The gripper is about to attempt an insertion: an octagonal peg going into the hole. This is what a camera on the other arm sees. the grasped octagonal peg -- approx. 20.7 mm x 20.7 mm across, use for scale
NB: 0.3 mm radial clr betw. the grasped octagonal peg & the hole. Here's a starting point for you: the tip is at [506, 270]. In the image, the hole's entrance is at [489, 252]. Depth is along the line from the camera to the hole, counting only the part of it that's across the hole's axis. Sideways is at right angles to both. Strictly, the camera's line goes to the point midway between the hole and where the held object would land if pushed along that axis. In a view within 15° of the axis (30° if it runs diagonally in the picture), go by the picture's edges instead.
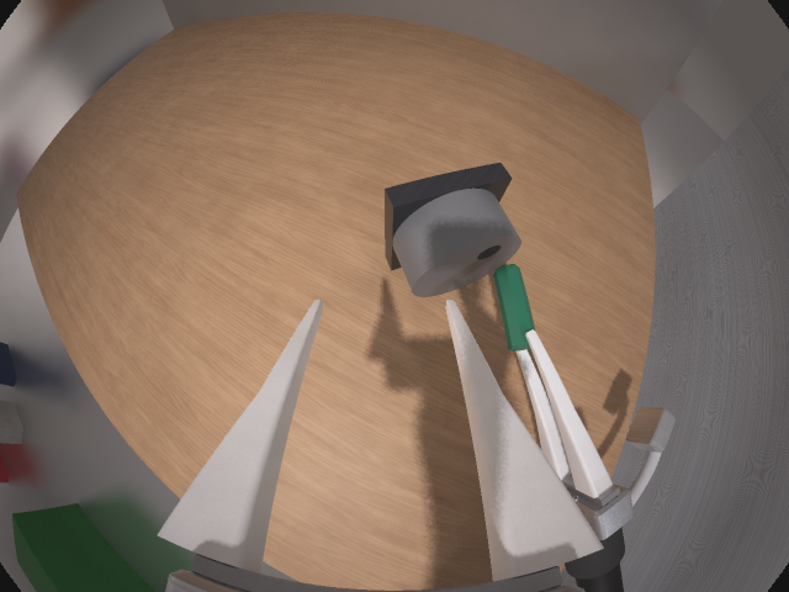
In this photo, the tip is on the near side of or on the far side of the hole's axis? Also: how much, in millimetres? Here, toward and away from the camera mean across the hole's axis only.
Hard to tell from this view: somewhere between 2 mm to the near side and 13 mm to the far side. A closer look or another angle would help.
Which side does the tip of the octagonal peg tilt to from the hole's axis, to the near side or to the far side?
Far side
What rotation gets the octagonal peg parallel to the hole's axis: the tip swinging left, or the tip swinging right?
Left
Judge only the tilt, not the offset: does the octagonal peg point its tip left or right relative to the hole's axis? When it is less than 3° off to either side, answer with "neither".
Right
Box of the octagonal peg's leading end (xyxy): [494, 264, 518, 276]
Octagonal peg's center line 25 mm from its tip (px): [513, 299]
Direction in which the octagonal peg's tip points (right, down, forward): [-0.05, -0.90, 0.44]
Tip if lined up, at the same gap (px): [499, 273]
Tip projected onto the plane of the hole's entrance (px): [495, 250]
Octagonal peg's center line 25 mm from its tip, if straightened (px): [520, 298]
